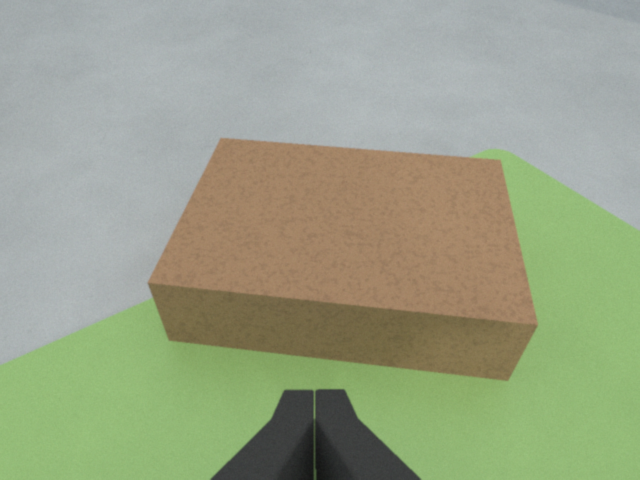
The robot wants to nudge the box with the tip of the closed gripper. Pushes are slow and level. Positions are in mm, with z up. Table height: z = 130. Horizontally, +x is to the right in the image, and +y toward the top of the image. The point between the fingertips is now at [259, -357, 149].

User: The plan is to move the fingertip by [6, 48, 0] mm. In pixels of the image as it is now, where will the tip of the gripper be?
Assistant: [332, 290]

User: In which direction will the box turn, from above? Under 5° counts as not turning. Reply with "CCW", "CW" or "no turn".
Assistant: no turn
